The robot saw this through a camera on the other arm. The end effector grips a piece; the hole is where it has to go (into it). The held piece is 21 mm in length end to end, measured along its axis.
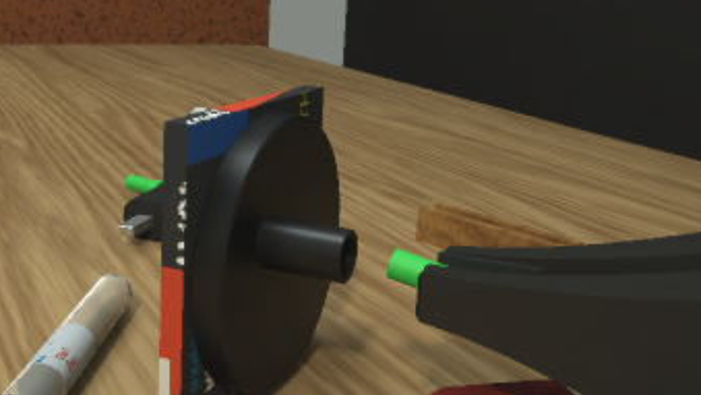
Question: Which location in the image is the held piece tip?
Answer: [393, 263]
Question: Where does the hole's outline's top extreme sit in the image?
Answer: [351, 237]
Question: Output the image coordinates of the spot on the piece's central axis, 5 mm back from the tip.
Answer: [412, 270]
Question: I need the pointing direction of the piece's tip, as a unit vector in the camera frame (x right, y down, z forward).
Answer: [-0.88, -0.30, 0.37]
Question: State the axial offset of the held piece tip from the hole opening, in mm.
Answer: 9.8 mm
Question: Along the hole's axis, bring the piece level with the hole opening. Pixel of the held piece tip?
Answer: [354, 256]
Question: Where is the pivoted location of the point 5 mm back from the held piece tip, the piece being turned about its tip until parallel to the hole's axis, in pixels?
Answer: [413, 267]
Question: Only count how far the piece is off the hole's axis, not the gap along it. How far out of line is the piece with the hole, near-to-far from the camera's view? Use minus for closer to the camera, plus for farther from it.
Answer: +4.1 mm
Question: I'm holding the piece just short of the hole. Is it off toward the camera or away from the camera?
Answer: It's off away from the camera.
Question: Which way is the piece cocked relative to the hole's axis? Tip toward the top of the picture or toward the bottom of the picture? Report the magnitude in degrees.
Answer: Up, 9°
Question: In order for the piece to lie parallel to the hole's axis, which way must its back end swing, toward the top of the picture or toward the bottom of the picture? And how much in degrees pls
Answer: Up, 9°
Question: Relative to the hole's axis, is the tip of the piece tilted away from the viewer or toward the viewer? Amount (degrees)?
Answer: Toward, 3°
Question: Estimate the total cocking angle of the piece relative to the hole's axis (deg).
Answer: 10°
